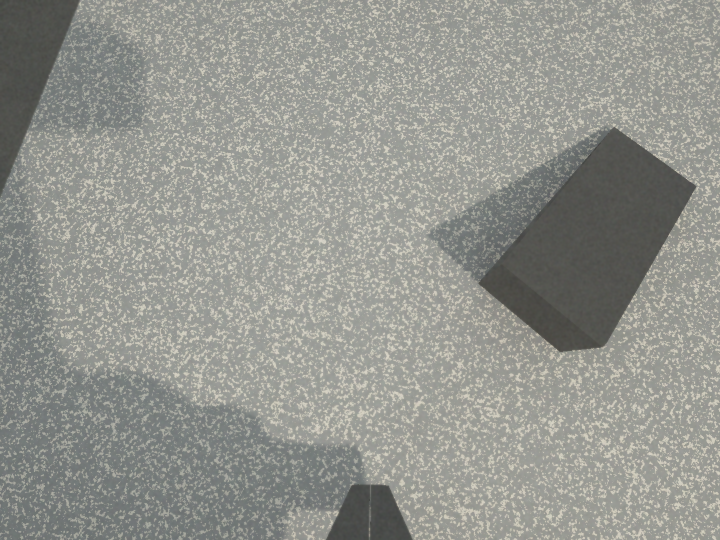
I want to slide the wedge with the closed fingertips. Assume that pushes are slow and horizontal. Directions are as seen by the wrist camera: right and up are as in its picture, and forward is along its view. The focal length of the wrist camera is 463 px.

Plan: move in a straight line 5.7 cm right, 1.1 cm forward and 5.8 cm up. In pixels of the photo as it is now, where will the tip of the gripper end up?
[545, 297]

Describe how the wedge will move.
It slides along with almost no turn.
